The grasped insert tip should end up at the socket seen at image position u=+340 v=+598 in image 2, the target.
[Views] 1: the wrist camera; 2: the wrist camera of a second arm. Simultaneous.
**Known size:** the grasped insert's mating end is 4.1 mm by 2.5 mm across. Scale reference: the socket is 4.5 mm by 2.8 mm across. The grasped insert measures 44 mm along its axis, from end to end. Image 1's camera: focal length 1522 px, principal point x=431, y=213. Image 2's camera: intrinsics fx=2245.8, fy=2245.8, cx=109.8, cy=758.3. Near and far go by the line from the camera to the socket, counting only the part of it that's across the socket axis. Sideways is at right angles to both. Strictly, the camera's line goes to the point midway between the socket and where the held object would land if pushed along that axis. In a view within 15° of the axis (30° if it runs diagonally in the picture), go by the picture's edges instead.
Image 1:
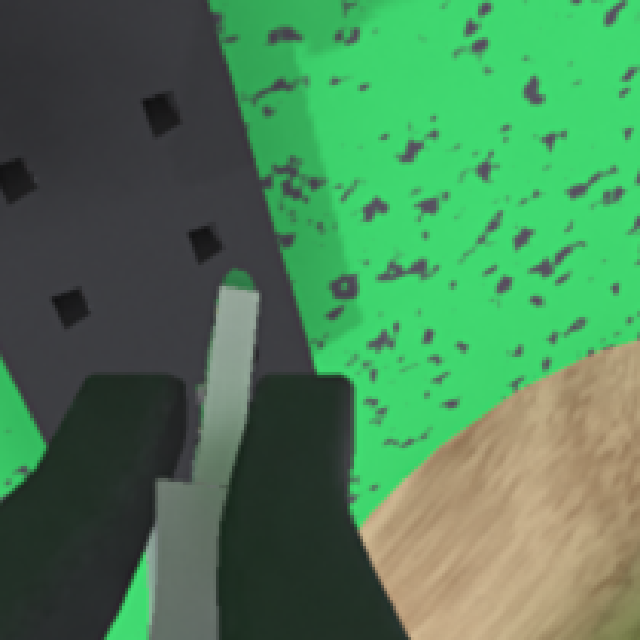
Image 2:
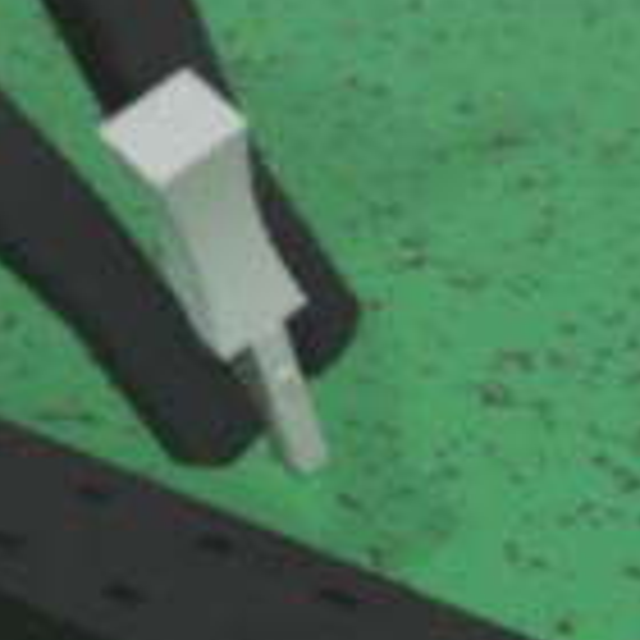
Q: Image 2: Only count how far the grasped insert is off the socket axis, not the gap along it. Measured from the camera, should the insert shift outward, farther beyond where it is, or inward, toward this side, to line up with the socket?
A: Inward
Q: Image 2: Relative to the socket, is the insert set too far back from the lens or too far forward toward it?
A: Too far back from the lens, 2.5 mm.
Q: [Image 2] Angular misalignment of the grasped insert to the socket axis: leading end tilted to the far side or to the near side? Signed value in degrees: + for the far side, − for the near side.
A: 26
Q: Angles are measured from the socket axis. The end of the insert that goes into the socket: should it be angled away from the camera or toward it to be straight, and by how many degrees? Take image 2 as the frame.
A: Toward the camera, 26°
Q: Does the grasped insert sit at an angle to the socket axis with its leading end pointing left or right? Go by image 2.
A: right
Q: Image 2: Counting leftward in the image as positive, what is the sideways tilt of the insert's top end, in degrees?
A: 15°
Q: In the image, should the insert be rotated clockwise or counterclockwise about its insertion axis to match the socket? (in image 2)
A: counterclockwise
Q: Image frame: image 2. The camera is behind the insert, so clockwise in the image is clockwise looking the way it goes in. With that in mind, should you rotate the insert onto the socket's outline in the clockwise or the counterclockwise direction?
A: Rotate it in the counterclockwise direction.
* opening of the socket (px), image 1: x=206, y=242
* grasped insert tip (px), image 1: x=238, y=277
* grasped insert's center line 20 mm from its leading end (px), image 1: x=215, y=474
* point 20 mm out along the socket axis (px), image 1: x=300, y=378
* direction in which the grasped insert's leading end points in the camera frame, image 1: [0.00, -0.71, 0.71]
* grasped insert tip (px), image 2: x=300, y=474
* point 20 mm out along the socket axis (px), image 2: x=357, y=406
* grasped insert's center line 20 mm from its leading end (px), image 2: x=248, y=334
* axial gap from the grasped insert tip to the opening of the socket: 11.5 mm
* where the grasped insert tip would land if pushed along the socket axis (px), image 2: x=291, y=582
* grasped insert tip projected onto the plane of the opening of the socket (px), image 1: x=186, y=203
